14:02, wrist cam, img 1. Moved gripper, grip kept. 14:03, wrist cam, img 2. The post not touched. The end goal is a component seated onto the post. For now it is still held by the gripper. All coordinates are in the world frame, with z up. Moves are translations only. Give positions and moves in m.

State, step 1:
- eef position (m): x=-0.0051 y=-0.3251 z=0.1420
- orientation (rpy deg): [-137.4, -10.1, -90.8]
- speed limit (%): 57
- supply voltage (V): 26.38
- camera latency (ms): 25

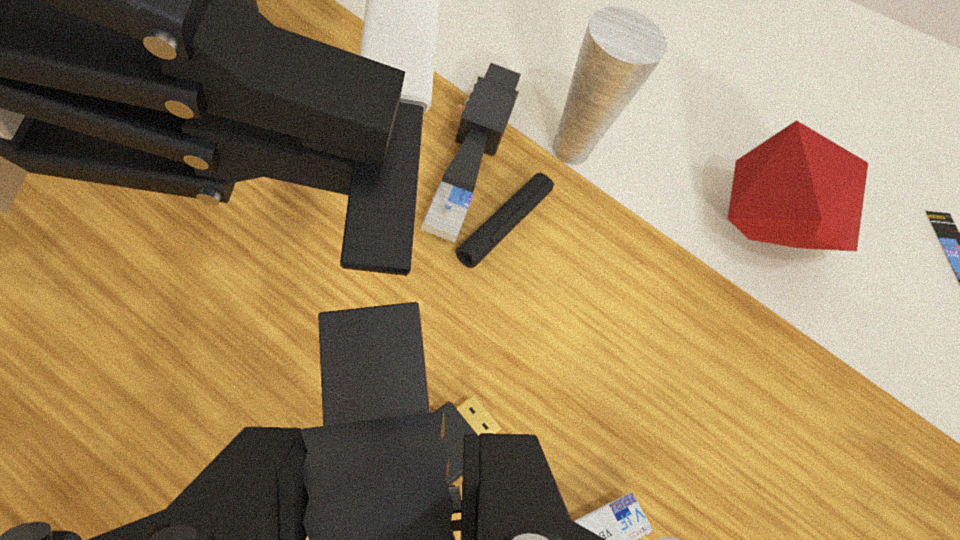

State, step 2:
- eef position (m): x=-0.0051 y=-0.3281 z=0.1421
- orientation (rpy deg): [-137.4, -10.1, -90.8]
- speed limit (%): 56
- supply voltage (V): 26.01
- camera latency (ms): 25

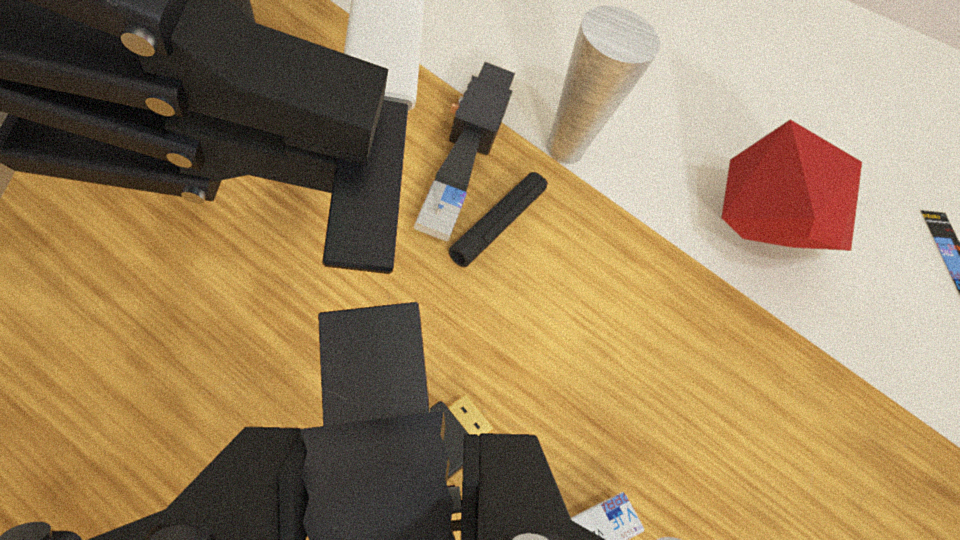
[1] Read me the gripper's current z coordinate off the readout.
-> 0.1421
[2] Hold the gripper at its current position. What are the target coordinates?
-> x=-0.0051 y=-0.3281 z=0.1421
